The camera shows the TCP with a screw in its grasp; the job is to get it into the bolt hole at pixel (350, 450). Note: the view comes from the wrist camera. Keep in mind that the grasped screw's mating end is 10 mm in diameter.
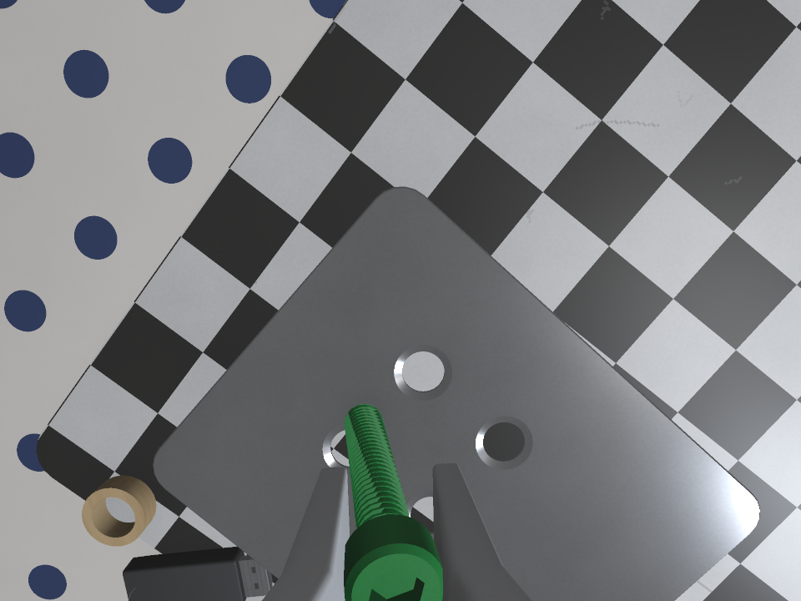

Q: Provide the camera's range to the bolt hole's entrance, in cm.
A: 15.8 cm
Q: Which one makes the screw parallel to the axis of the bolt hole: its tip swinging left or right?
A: Right
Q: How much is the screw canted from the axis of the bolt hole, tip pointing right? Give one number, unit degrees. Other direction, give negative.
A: -9
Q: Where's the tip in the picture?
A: (363, 421)
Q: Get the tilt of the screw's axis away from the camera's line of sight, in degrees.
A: 24
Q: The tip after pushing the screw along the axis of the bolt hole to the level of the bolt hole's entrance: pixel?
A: (364, 414)
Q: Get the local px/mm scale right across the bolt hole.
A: 3.7
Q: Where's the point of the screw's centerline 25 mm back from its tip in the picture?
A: (372, 469)
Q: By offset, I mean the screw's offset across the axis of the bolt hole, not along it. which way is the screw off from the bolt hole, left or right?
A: right
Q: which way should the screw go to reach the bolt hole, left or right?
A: left
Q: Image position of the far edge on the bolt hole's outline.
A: (346, 469)
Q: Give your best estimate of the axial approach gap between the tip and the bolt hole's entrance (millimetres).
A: 5
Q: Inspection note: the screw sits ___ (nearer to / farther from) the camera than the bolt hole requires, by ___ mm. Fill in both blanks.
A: Nearer to, 11 mm
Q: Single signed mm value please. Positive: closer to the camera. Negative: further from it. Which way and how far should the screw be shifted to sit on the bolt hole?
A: -11
